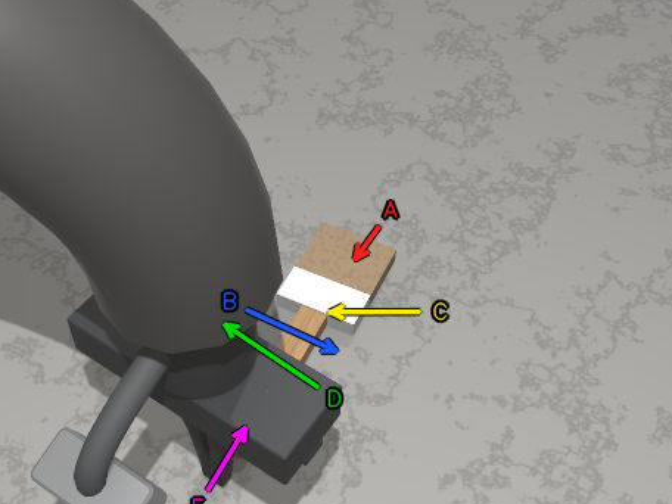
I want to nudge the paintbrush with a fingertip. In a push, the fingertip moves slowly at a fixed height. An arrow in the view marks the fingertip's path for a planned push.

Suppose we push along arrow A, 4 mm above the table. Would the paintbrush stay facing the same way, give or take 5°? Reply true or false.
true

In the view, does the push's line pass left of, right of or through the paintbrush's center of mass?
Through it
